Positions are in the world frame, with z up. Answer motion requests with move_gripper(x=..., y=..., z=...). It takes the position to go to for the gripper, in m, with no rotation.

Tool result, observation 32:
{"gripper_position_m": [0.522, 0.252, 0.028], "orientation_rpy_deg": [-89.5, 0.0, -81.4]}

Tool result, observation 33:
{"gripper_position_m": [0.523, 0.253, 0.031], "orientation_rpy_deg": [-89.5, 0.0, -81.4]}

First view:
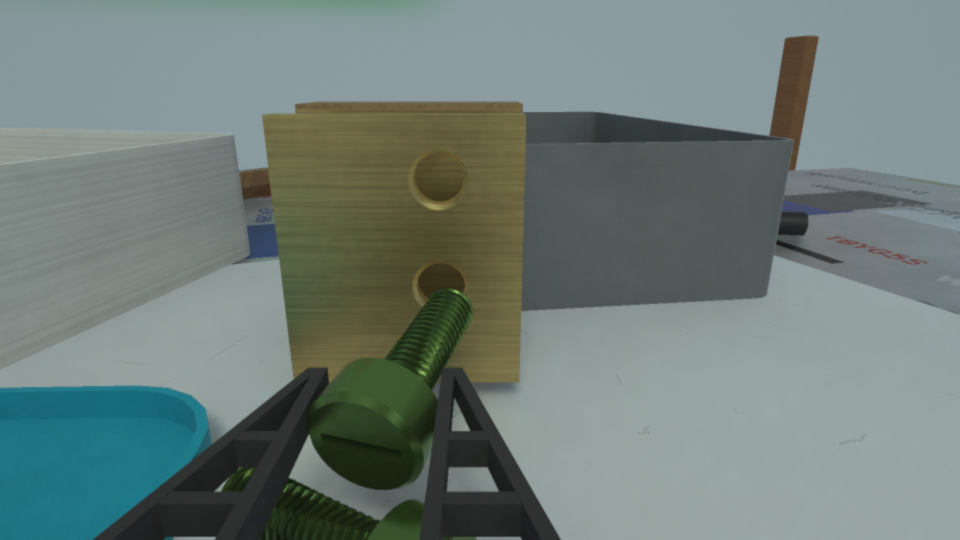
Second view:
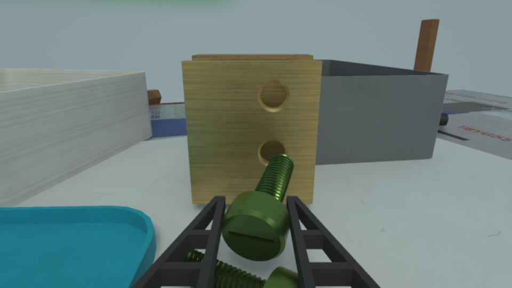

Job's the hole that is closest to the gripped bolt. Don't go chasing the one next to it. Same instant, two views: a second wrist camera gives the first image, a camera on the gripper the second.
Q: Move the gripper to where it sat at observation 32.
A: move_gripper(x=0.522, y=0.252, z=0.028)
